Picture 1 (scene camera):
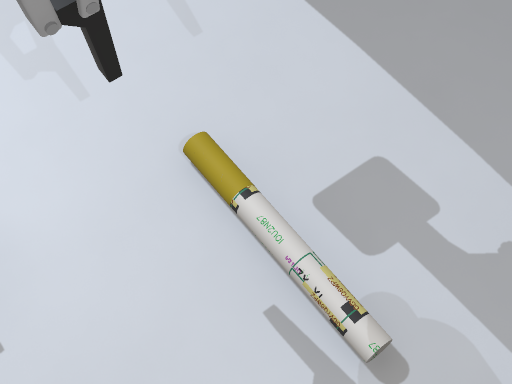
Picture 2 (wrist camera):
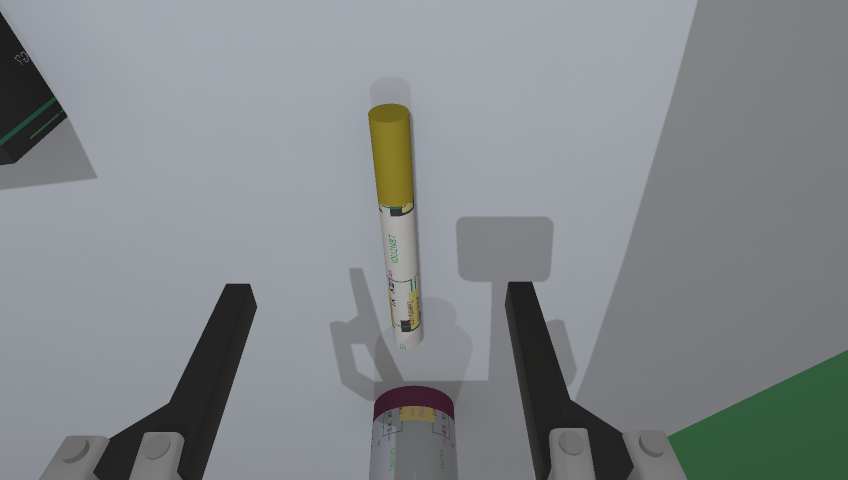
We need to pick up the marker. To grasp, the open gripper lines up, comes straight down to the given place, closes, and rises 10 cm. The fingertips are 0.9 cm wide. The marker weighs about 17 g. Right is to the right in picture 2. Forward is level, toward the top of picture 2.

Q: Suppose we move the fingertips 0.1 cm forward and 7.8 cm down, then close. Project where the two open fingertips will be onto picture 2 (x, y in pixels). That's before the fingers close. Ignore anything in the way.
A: (303, 138) and (477, 137)

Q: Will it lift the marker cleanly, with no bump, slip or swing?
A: No

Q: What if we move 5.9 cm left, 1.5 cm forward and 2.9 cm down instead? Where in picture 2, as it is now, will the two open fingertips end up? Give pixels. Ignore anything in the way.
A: (55, 185) and (289, 184)

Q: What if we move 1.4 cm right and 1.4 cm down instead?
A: (317, 257) and (549, 256)

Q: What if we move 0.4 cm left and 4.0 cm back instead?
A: (269, 385) and (479, 383)

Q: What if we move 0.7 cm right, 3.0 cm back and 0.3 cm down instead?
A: (301, 357) and (517, 355)

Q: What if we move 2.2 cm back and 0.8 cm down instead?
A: (277, 326) and (494, 324)

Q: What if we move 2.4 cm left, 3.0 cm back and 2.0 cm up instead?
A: (167, 430) and (413, 427)

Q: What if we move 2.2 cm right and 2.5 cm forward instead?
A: (326, 220) and (614, 218)

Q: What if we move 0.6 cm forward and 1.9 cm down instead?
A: (265, 231) and (499, 230)
